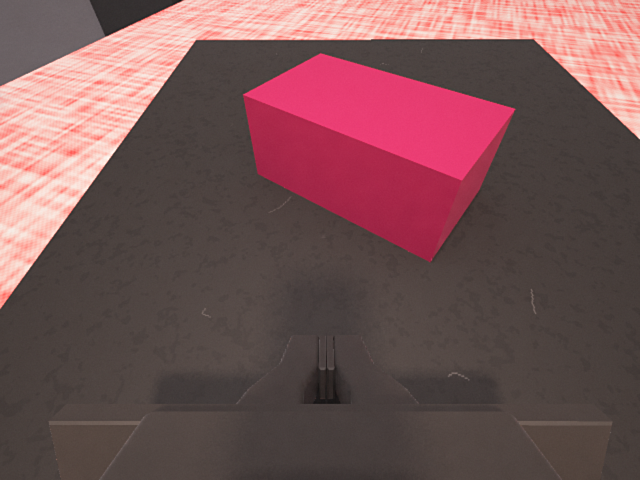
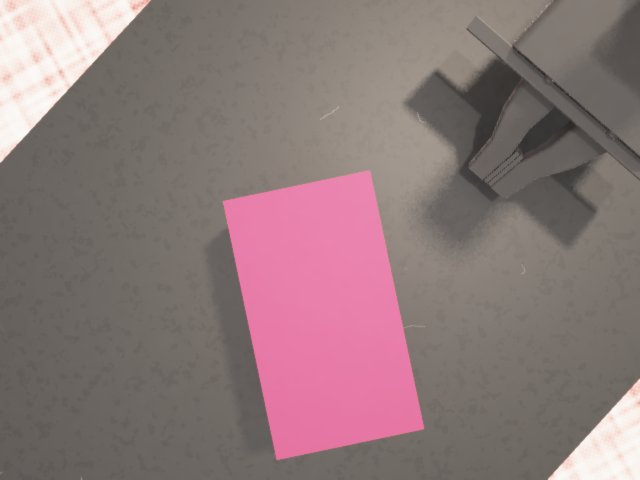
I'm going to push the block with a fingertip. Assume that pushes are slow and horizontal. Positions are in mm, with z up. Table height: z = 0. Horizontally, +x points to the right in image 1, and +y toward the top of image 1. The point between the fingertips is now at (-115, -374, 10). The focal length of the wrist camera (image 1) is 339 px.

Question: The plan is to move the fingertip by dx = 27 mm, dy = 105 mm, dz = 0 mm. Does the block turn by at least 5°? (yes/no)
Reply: yes

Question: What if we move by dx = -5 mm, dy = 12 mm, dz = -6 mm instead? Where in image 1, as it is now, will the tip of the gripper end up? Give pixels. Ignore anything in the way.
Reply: (313, 324)
